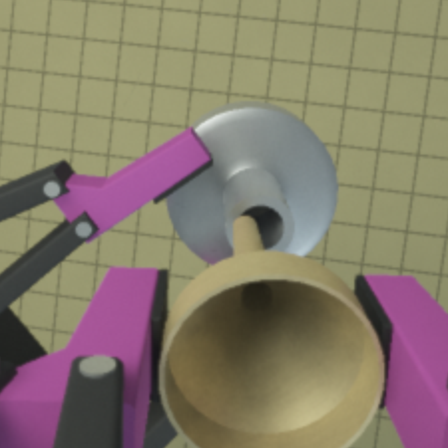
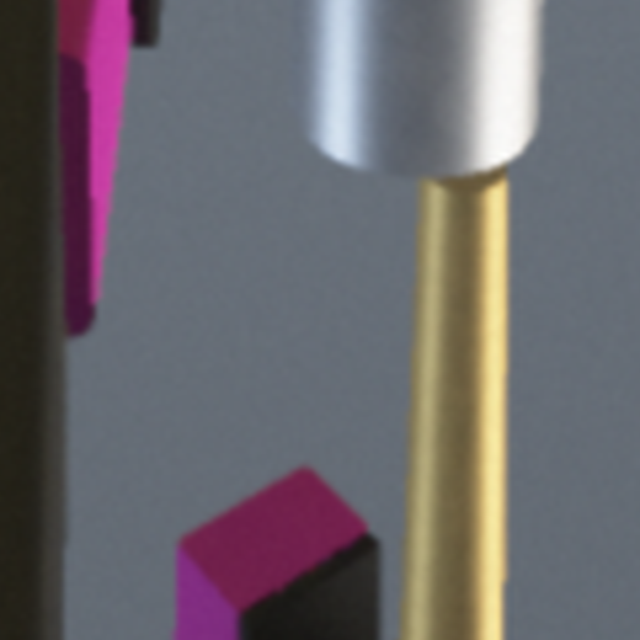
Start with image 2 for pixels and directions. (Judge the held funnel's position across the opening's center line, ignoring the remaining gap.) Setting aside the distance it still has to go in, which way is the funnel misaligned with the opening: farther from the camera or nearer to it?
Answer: Nearer
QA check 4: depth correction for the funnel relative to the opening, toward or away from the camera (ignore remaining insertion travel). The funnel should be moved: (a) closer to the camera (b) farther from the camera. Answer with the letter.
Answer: b
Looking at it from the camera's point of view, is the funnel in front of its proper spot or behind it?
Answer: front
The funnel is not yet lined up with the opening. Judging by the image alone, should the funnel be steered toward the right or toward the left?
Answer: Toward the left
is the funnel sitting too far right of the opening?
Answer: yes
